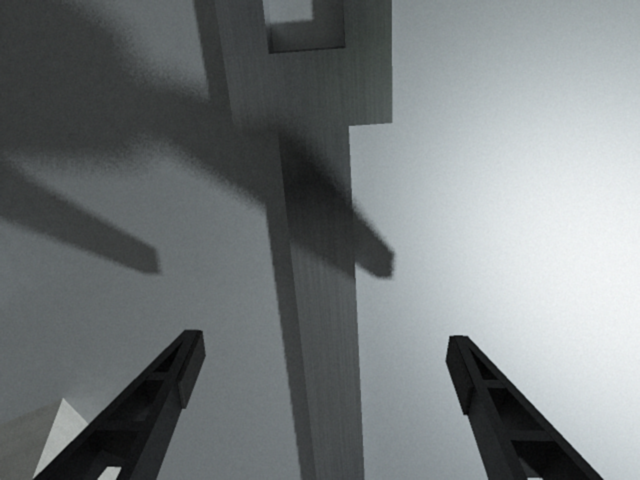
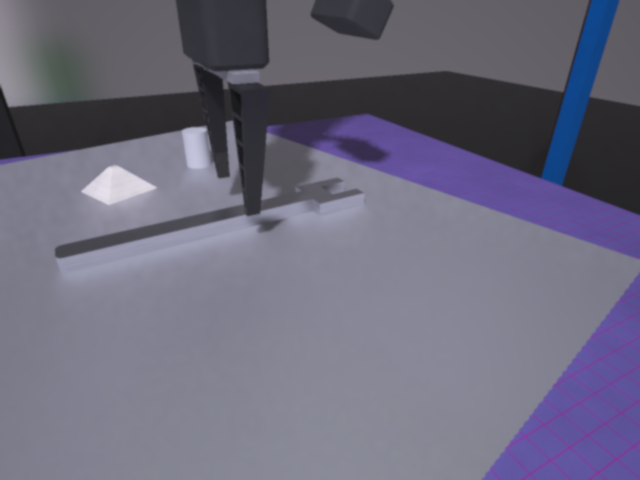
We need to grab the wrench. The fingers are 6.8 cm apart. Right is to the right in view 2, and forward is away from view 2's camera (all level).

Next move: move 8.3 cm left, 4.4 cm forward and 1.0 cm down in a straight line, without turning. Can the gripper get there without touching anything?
Yes.
